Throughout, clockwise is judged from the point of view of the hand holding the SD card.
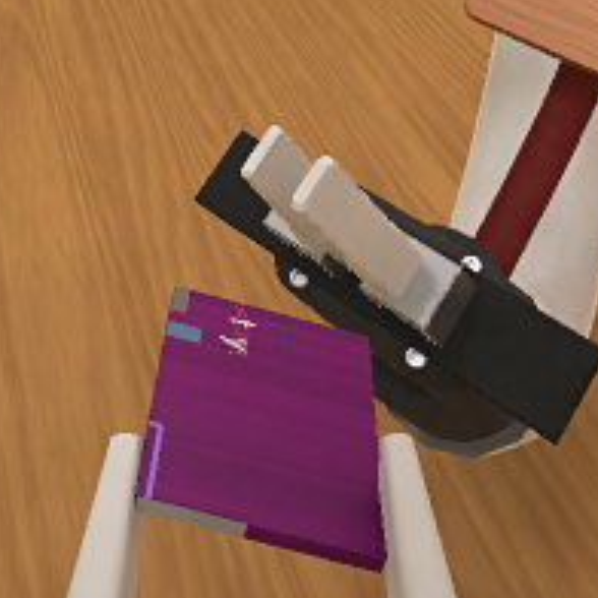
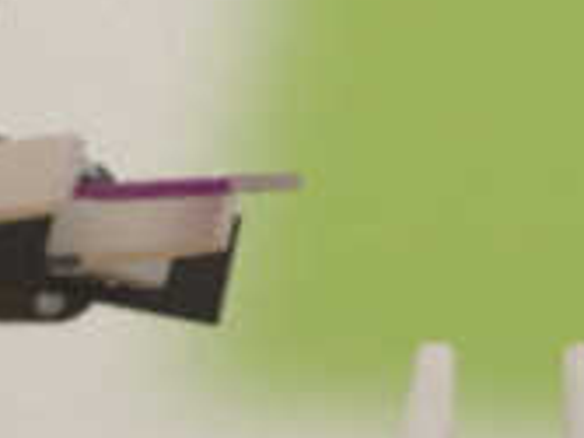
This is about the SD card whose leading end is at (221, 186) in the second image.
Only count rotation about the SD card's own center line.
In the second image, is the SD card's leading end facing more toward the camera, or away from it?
Toward

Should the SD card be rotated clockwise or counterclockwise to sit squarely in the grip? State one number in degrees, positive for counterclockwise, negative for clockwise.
16
